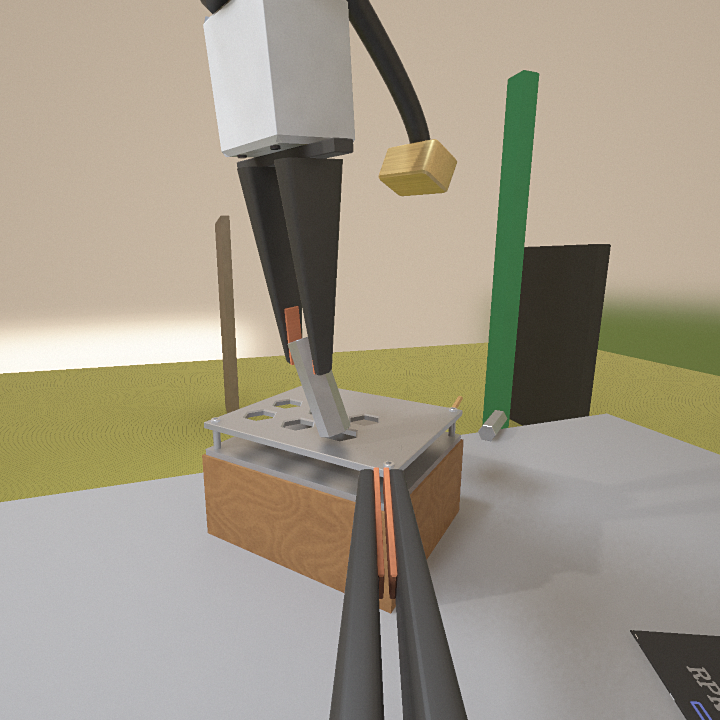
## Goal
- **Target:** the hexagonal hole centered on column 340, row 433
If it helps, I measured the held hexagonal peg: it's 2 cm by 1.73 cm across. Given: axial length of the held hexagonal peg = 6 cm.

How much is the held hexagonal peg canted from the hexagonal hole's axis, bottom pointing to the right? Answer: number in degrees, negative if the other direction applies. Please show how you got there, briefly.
Bottom at (335, 431)
50 mm back along its center line: (308, 354)
If it were straight, that would be at (335, 351)
The difference has a component of 27.1 px to the left
At about 1.68 px/mm, that's 27.1 / 1.68 = 16.1 mm
Its top leans asin(16.1 / 50) = 19° that way, so its bottom points to the right
=> 19
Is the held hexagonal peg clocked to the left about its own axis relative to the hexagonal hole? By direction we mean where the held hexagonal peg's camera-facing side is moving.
Yes
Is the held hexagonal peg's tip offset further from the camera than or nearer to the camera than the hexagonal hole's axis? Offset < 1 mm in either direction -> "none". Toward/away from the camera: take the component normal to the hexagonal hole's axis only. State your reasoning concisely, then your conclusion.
Bottom at (335, 431), hexagonal hole at (340, 433)
Gap along the axis ≈ 5.7 mm
Pushed straight in, it lands at (335, 440)
Its miss has a component of 6.9 px nearer to the camera
Scale that way ≈ 0.61 px/mm
Offset = 6.9 / 0.61 = 11.3 mm
=> Nearer
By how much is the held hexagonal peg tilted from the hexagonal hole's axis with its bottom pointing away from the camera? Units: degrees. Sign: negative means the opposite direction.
-9
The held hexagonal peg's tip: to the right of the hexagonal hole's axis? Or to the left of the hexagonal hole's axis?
Left
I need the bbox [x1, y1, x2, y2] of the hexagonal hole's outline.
[324, 427, 356, 440]
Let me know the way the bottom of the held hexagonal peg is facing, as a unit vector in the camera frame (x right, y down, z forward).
[0.32, 0.94, 0.08]
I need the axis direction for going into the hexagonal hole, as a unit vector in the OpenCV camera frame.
[-0.01, 0.98, 0.21]
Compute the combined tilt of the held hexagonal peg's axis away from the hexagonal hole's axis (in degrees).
21°
